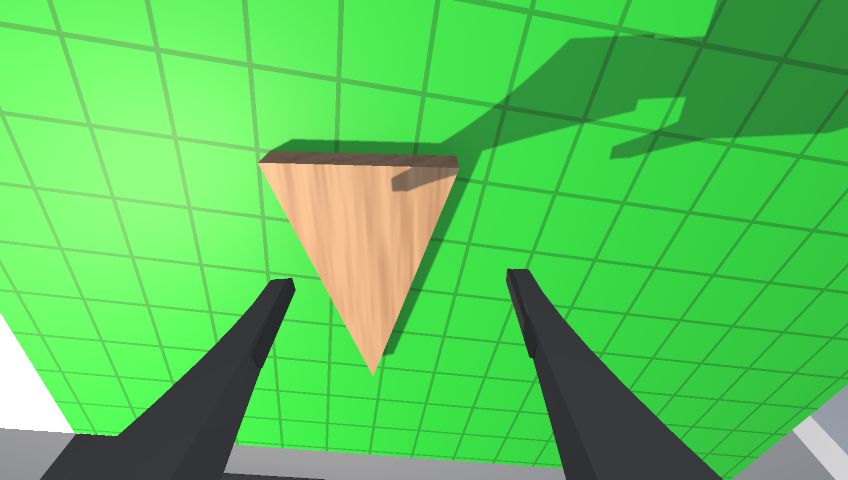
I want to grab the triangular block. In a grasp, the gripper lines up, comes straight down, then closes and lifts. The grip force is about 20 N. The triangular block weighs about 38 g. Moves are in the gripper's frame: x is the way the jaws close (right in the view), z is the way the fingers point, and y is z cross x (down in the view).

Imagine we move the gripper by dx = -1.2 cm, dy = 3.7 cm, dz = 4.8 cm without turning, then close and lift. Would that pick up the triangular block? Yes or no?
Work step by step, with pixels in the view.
Open fingertips: [315, 281] and [455, 275]
Their height above the table: 0.8 cm
Way in: clear.
The fingers overlap it by 0.6 cm from their tips.
Width at the pads: 3.9 cm
Once gripped, the pads press on it about 15° from head-on.
Weight: about 38 g
Center of mass: [367, 246], 1.8 cm horizontally from the middle of where it's gripped
The pads can hold that.
Answer: Yes
